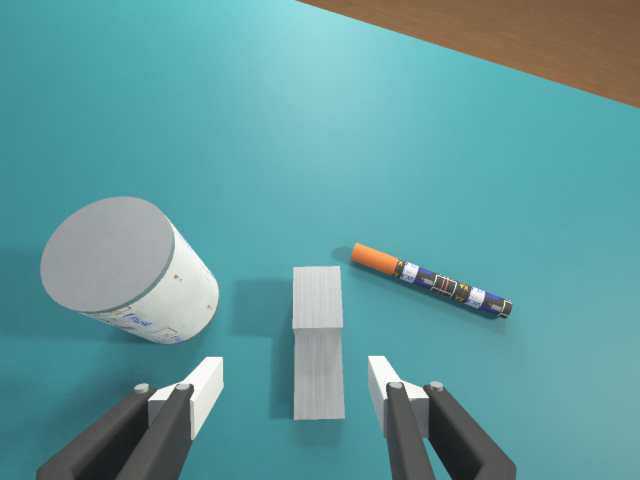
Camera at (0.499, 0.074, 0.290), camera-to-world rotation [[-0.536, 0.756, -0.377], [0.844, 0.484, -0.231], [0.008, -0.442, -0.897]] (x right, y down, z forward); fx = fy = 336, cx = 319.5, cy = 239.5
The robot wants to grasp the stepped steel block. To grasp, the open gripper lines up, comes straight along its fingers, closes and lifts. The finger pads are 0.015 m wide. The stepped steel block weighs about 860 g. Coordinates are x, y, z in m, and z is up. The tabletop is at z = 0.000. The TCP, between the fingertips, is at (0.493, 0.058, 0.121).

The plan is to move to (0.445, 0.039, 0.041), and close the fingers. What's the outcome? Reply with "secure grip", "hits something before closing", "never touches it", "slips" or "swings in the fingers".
secure grip

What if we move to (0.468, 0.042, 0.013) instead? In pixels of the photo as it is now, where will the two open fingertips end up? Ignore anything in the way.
(262, 344) and (347, 344)

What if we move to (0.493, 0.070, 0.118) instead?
(245, 388) and (390, 387)

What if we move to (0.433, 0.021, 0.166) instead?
(220, 192) and (374, 192)

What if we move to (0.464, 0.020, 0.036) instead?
(237, 319) and (326, 318)

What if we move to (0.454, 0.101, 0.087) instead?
(340, 359) and (458, 359)

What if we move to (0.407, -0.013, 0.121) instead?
(223, 179) and (334, 179)

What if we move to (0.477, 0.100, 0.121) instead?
(317, 394) and (465, 393)

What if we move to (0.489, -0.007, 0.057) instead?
(176, 321) and (275, 321)
